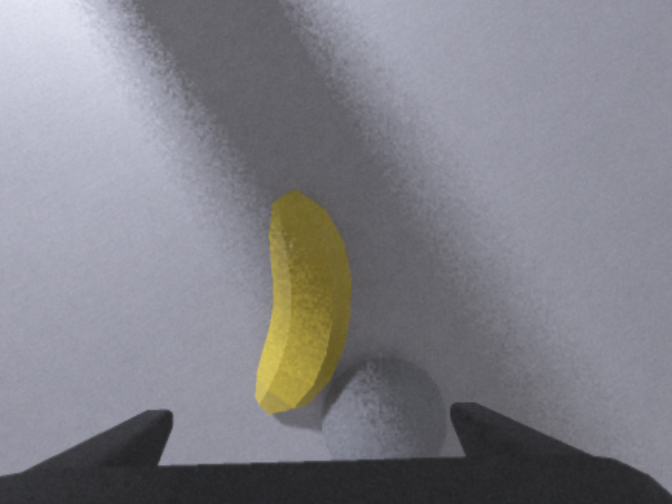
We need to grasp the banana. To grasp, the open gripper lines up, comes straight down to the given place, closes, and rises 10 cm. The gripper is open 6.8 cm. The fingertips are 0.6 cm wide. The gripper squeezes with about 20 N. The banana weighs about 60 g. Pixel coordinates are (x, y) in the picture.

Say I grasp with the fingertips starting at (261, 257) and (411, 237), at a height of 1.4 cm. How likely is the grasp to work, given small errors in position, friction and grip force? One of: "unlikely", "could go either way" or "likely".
could go either way
